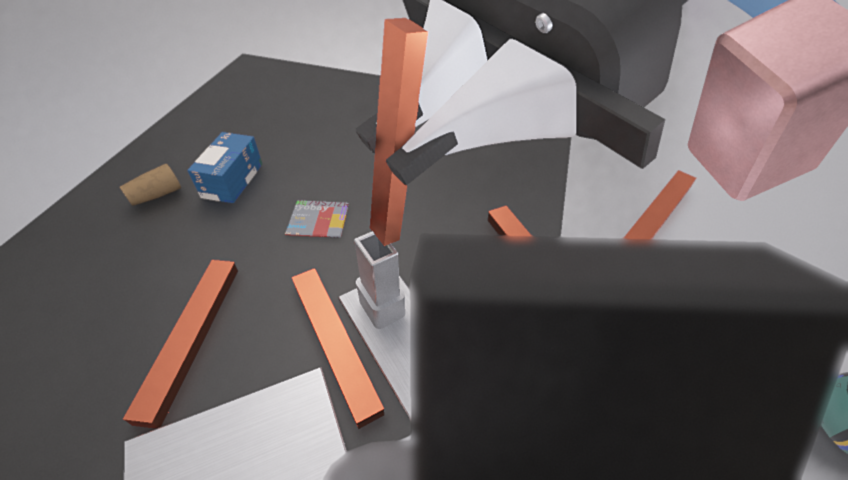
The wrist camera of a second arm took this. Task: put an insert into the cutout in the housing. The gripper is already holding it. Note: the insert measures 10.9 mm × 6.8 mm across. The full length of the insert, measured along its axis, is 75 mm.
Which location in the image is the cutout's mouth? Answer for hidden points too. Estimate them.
[375, 245]

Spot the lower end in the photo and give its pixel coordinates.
[384, 234]

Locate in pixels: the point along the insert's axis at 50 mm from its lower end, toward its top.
[396, 113]

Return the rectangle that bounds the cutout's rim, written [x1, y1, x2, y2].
[359, 232, 392, 260]

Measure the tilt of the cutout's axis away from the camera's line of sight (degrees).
41°

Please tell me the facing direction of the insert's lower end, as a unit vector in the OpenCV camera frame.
[-0.14, 0.72, 0.68]

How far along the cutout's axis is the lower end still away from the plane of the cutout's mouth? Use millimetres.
3.1 mm

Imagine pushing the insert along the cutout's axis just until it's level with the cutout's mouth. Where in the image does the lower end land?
[384, 239]

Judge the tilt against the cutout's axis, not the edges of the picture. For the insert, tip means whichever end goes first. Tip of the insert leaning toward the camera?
Yes

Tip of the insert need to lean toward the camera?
No

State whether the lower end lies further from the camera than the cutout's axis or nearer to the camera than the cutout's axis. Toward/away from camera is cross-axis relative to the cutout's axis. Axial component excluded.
further

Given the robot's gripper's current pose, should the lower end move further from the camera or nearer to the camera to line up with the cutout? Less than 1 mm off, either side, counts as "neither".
nearer

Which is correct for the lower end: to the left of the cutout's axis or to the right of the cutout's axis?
right

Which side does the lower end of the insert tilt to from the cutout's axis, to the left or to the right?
left

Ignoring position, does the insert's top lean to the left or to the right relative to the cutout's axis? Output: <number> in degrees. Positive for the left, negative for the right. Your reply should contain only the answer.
-8

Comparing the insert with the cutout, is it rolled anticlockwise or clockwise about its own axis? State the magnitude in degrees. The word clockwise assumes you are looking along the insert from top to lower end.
anticlockwise, 2°

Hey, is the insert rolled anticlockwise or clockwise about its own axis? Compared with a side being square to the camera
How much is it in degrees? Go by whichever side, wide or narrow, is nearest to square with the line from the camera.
anticlockwise, 35°
